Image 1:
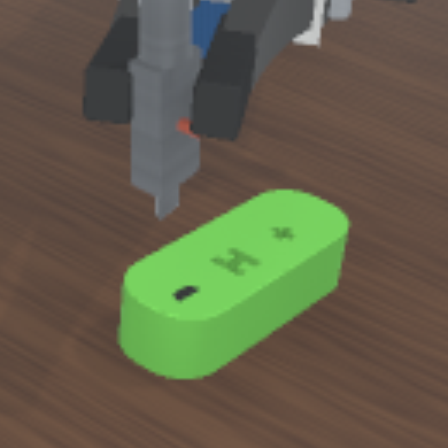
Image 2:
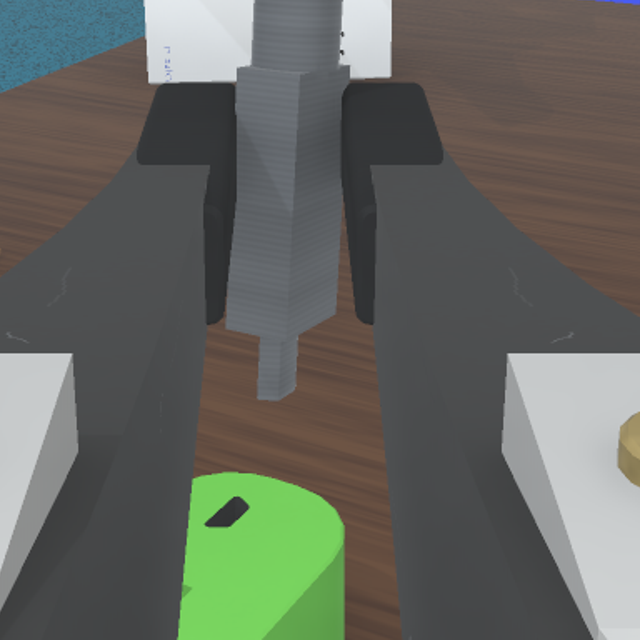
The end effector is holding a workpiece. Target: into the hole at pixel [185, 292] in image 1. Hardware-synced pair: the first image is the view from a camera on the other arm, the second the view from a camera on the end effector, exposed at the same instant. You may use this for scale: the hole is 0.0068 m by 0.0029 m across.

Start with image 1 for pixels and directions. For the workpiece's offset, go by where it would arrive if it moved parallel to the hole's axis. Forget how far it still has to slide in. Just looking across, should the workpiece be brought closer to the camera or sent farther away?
closer
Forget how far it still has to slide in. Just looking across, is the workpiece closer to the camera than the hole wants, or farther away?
farther away
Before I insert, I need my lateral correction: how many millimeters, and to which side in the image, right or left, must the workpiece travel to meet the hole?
6 mm, right
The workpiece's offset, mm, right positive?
-6 mm
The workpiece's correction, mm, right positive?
6 mm
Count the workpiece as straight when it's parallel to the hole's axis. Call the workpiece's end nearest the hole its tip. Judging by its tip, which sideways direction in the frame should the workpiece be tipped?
Left
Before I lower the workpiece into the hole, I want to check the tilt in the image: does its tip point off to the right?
Yes
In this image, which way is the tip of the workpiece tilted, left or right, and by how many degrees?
Right, 5 degrees
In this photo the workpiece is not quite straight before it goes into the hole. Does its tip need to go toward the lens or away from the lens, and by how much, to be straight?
Toward the lens, 8°
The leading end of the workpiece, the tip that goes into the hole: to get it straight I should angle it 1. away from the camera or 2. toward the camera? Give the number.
2
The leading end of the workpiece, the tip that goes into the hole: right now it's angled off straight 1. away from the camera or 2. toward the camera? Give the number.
1
